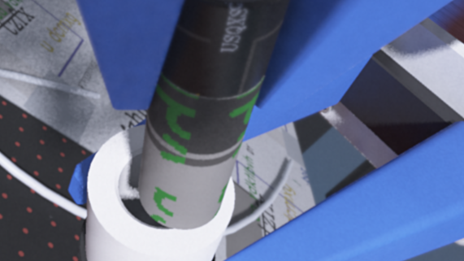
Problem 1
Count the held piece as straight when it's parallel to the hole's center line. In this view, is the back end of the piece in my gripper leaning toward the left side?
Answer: Yes

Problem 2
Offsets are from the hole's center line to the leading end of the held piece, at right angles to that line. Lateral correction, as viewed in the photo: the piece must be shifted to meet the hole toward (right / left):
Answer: Left

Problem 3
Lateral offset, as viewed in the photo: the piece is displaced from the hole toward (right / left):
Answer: Right
